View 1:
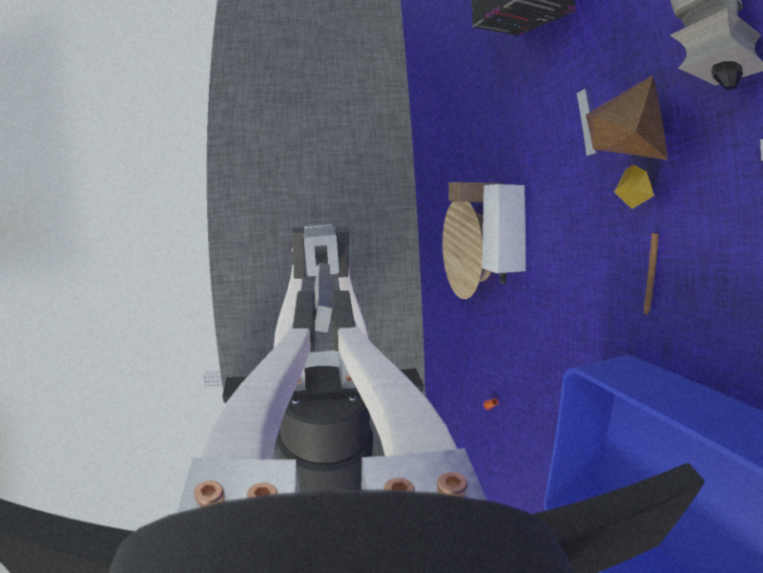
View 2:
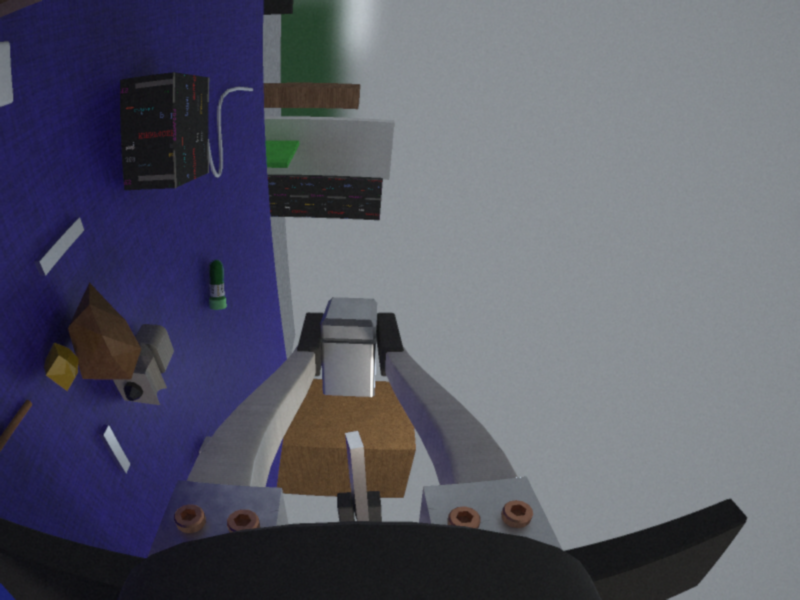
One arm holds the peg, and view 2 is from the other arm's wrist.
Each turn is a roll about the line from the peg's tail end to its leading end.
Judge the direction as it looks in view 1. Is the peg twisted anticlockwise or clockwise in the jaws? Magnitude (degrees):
clockwise, 12°
